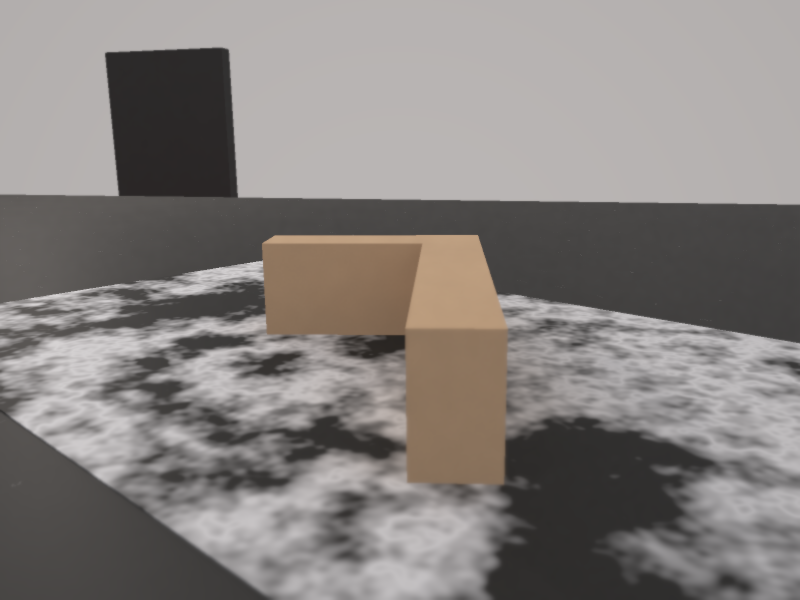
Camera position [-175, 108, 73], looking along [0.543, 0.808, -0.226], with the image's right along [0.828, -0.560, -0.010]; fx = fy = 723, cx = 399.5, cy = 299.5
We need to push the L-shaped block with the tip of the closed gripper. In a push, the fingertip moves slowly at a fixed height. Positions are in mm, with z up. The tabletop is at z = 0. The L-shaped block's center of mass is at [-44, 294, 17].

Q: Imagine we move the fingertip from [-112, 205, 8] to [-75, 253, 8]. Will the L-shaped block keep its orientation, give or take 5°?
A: Yes
